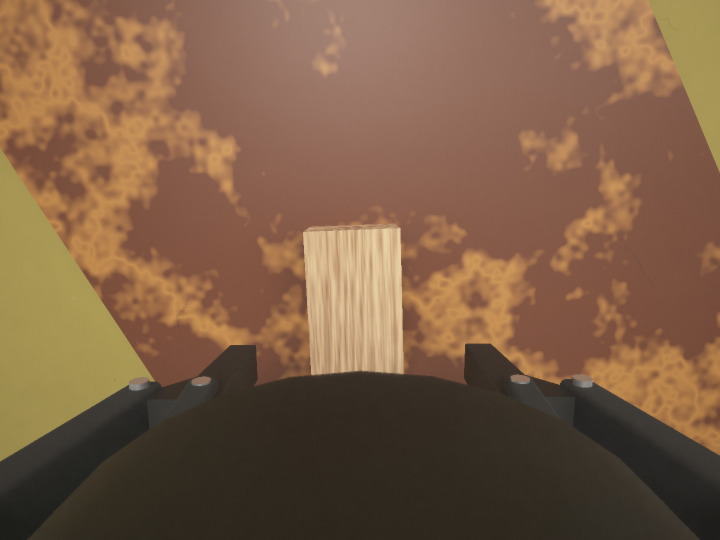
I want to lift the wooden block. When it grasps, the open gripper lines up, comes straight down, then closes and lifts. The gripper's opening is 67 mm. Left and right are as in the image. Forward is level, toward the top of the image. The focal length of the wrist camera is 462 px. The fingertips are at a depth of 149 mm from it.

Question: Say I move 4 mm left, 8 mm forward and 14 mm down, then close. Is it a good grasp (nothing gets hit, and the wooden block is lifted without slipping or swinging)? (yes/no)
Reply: no
